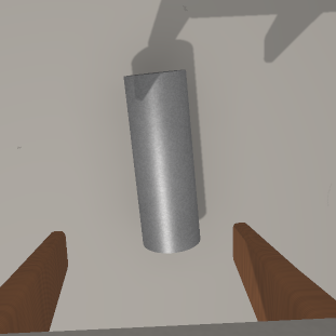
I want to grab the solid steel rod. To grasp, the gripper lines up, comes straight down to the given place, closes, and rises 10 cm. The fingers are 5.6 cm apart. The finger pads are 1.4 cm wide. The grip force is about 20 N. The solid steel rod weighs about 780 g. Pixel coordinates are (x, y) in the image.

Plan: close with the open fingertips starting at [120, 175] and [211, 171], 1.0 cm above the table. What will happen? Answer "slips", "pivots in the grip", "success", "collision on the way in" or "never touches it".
success
